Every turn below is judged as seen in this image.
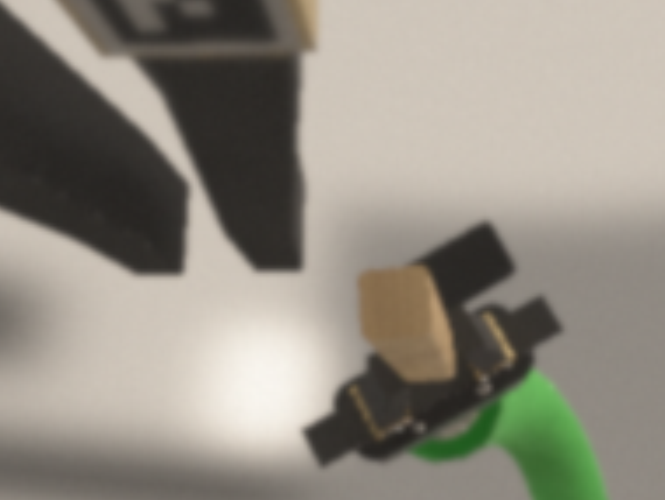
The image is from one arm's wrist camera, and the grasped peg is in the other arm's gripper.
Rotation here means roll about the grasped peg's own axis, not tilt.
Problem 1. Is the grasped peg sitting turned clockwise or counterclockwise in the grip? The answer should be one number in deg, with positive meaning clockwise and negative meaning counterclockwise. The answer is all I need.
24.7
